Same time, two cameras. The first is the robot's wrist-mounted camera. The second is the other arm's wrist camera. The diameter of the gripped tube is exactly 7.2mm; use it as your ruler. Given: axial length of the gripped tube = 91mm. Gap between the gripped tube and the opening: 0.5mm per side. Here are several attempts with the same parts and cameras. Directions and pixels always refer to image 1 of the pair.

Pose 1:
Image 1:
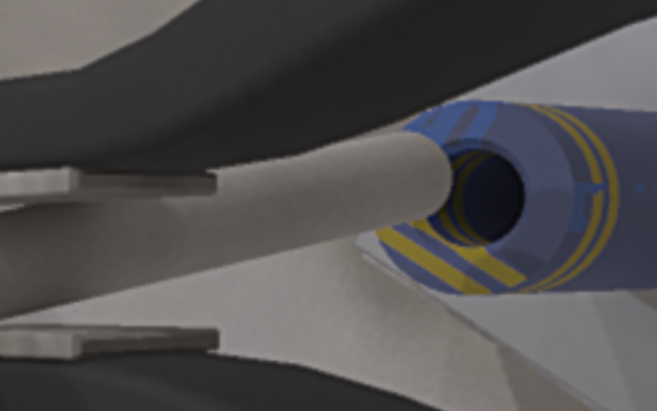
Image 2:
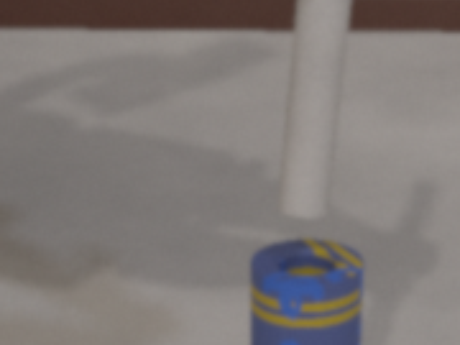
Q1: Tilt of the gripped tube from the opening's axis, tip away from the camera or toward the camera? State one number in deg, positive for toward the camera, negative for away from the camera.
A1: 0
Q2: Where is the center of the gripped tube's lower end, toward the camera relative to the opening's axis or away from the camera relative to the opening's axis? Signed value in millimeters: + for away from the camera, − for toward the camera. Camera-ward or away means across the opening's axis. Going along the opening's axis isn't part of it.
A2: 0.1
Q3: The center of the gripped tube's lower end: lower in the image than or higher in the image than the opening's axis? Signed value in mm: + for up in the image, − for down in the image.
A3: 1.7

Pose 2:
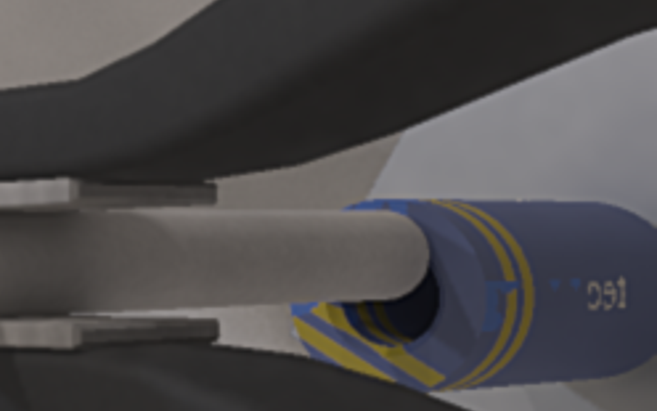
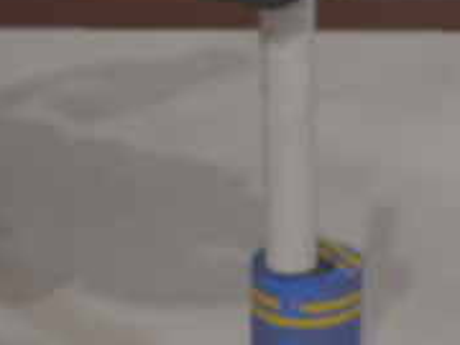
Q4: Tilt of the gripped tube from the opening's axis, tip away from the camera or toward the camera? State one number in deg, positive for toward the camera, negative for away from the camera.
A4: -2
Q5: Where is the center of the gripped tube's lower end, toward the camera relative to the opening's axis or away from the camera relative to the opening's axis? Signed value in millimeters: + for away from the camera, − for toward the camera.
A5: -0.6
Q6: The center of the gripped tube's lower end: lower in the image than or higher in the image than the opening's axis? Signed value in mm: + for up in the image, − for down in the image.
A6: 3.5

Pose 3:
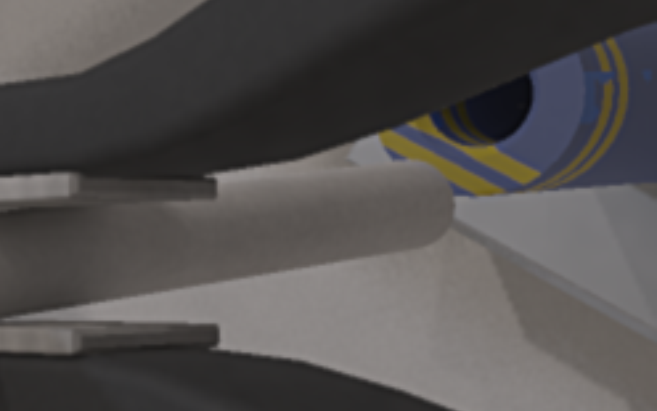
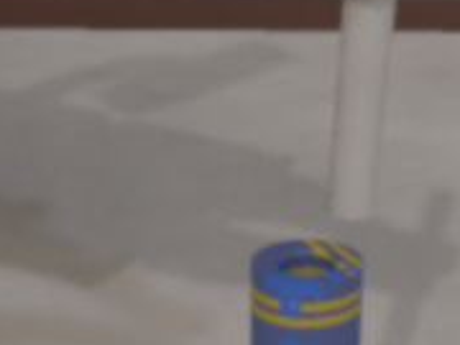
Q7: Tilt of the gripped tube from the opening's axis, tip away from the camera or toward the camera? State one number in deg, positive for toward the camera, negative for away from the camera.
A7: 2
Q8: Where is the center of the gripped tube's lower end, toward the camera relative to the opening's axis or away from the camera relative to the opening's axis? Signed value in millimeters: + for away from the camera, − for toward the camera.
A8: 2.3
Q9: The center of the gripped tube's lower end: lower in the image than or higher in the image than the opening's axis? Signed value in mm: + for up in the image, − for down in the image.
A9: -8.4
